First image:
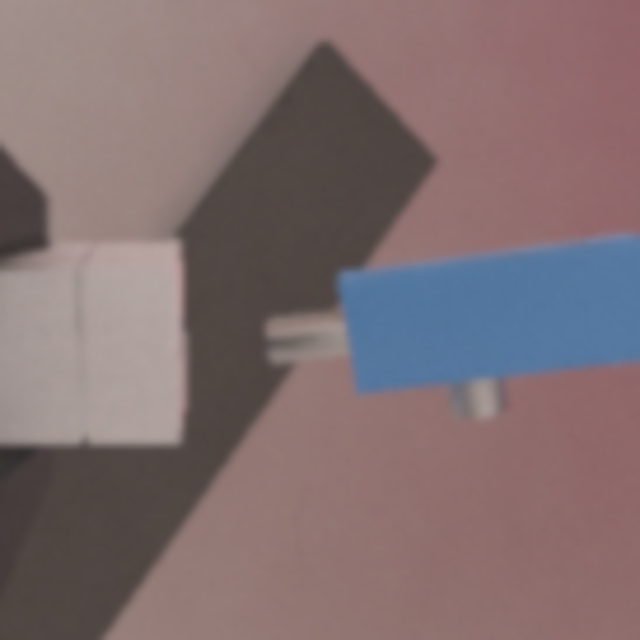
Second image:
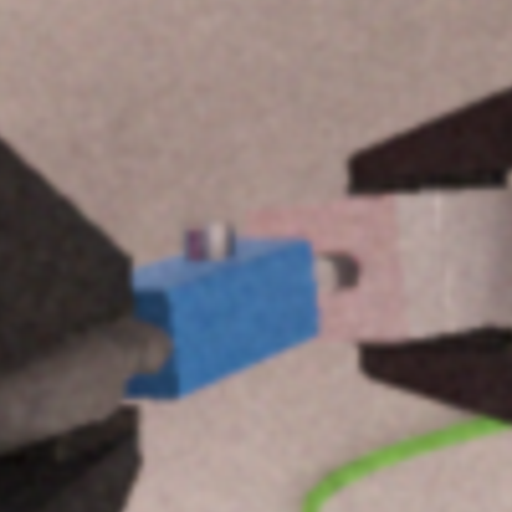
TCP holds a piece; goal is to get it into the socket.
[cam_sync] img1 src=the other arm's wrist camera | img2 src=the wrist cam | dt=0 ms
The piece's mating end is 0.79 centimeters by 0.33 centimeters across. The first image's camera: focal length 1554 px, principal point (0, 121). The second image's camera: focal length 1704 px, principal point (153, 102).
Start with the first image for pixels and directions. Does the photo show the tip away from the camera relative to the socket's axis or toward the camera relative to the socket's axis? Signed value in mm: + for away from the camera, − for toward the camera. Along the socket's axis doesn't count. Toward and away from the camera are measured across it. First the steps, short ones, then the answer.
The first image: tip at (270, 341), socket at (179, 335)
The second image: tip at (303, 274), socket at (325, 272)
Let g be the gap along the axis, d the offset away from the first image's camera, and s the offset downward in the first image
s ≈ 0.6 mm
In the first image it looks 7.7 mm out along the axis: 1.0 g + 0.03 d = 7.7
In the second image it looks 2.2 mm out along the axis: 0.58 g + 0.8 d - 0.16 s = 2.2
Solving: g = 7.8 mm, d = -2.8 mm
Answer: -2.8

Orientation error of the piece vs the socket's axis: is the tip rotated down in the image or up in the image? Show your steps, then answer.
Tip at (270, 341)
20 mm back along its center line: (514, 310)
If it were straight, that would be at (515, 338)
The difference has a component of 28.2 px up in the image
At about 12.24 px/mm, that's 28.2 / 12.24 = 2.3 mm
Its back end leans asin(2.3 / 20) = 7° that way, so its tip points down in the image
Answer: down

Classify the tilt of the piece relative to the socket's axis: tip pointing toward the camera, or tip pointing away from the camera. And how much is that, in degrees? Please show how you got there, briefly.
If it were straight, the piece would be seen about 91° from end-on
It's seen about 85° from end-on
Its back end leans 91 - 85 = 6° toward the camera, so its tip points away from the camera
Answer: away, 6 degrees
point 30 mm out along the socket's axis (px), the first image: (536, 330)
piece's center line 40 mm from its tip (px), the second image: (52, 371)
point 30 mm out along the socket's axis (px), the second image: (132, 294)
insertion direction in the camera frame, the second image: [0.65, 0.01, 0.76]
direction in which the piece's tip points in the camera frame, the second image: [0.57, -0.11, 0.82]
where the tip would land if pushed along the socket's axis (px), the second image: (347, 269)
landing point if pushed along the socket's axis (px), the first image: (179, 342)

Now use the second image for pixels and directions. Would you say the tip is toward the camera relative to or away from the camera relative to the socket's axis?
toward

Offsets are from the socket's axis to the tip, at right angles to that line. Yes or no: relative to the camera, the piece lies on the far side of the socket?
No

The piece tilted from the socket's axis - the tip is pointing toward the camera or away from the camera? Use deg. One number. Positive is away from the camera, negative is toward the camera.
5

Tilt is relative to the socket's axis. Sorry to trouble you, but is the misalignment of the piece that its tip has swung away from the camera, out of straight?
Yes
